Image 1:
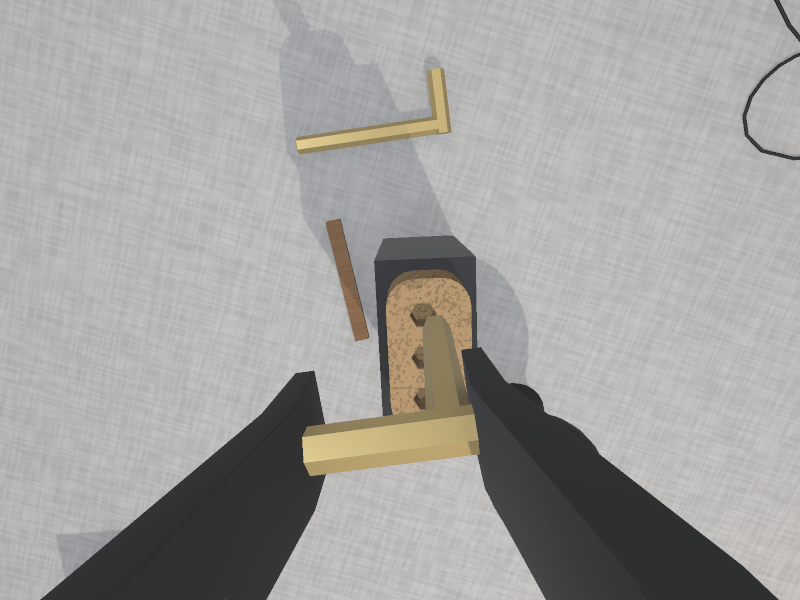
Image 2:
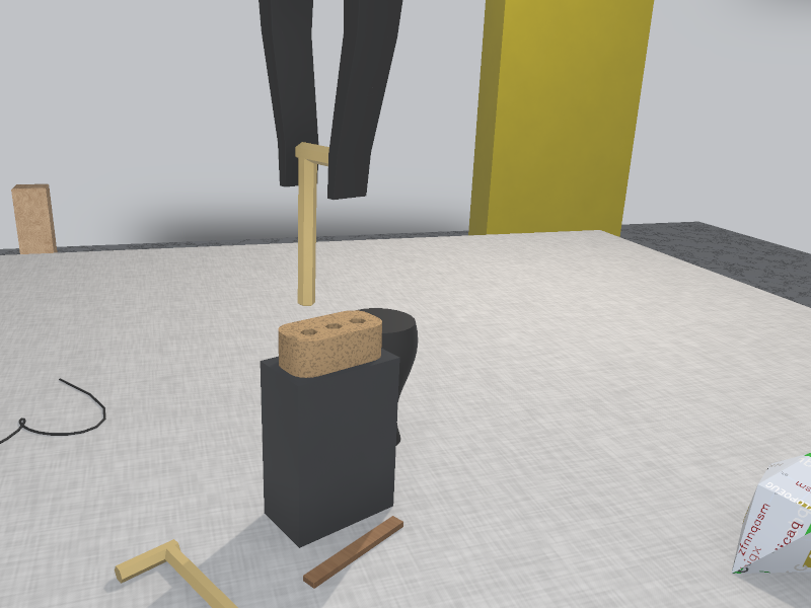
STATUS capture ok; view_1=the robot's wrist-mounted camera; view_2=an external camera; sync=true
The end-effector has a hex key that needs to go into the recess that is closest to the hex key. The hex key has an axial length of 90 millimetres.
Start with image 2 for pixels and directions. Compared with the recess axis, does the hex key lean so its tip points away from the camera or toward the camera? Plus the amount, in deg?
Away, 1°
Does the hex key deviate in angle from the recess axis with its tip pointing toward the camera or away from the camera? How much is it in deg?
Away, 1°
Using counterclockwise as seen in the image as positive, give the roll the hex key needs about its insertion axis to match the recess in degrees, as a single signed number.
-6
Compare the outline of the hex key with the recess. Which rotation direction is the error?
Counterclockwise
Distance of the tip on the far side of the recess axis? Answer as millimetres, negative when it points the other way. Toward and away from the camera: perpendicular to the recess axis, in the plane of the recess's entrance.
3.8
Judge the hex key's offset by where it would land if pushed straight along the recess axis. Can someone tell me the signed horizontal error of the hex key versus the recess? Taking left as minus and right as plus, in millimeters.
-1.3 mm
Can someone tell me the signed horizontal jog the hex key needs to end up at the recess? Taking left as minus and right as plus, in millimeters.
+1.3 mm
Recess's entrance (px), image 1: [423, 315]
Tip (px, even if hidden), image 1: [436, 327]
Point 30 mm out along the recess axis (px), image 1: [426, 335]
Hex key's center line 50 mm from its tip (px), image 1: [442, 374]
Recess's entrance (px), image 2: [308, 331]
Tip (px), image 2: [306, 303]
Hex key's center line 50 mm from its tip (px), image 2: [307, 217]
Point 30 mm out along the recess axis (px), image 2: [308, 281]
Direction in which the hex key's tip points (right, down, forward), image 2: [-0.05, 0.94, 0.34]
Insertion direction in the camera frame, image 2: [-0.04, 0.95, 0.32]
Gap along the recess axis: 15.5 mm
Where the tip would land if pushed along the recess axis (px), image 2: [306, 329]
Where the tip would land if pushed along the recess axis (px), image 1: [433, 317]
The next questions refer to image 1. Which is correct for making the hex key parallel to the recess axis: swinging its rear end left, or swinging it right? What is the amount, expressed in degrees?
Right, 1°
